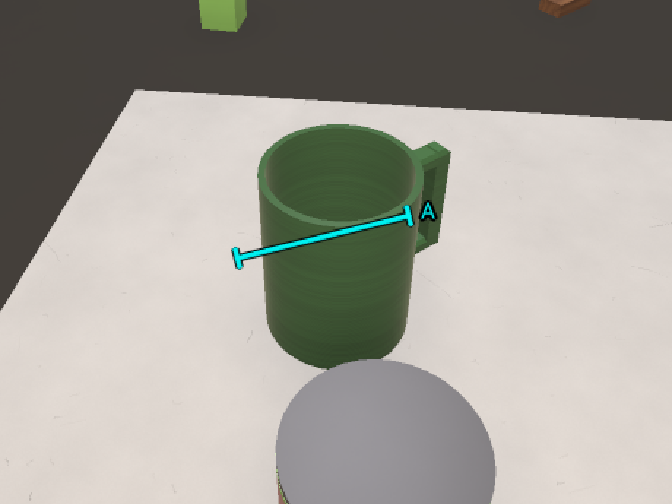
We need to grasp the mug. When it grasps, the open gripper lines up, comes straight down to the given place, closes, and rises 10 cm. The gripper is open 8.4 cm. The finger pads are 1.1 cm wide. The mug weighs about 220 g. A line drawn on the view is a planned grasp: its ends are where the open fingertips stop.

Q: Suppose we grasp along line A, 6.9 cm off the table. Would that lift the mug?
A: No.
